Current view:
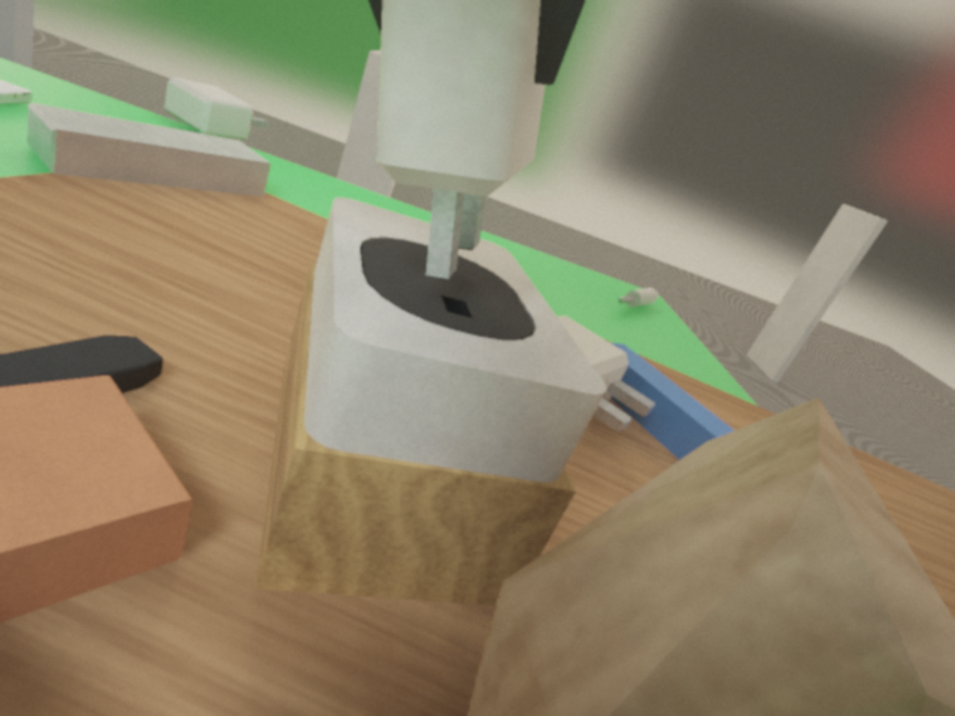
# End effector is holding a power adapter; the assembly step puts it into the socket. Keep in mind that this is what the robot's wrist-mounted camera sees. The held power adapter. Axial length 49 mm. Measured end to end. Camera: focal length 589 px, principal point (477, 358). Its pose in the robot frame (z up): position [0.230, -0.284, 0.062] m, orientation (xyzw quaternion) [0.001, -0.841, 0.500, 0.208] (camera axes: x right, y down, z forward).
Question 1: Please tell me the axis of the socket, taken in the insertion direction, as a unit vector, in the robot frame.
[0.00, 0.00, -1.00]
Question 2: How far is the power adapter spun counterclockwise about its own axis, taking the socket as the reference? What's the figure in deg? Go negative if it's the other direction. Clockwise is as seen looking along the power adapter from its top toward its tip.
-24
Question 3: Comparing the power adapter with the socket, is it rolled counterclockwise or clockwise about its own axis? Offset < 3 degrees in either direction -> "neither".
clockwise
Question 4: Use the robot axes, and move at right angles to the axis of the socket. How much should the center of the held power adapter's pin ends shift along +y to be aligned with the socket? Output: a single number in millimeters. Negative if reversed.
-0.2
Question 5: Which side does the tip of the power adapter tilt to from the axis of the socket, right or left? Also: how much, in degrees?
right, 14 degrees
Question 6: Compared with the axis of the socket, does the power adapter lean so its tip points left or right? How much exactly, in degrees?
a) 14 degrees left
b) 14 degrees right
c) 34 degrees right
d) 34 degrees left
b
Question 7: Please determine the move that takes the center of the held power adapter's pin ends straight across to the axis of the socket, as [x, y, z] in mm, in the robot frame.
[0.0, -0.2, 0.0]
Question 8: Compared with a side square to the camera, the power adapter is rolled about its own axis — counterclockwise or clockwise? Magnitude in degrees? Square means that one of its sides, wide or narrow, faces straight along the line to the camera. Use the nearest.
clockwise, 12 degrees
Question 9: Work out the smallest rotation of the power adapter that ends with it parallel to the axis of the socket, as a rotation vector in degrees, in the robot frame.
[-4, -13, 0]
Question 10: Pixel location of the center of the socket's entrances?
(446, 283)
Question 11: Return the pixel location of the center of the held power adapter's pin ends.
(455, 259)
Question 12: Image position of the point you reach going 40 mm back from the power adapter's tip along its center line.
(479, 28)
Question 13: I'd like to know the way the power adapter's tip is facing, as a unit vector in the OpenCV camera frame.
[-0.11, 0.90, 0.42]
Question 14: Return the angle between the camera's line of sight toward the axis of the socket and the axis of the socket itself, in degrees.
71 degrees
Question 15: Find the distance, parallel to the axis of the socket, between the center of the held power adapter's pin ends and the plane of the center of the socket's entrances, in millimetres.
5.2 mm
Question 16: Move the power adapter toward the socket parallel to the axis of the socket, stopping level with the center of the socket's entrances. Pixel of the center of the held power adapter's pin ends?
(446, 283)
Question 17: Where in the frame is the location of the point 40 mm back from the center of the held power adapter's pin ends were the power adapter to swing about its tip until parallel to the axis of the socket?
(535, 43)
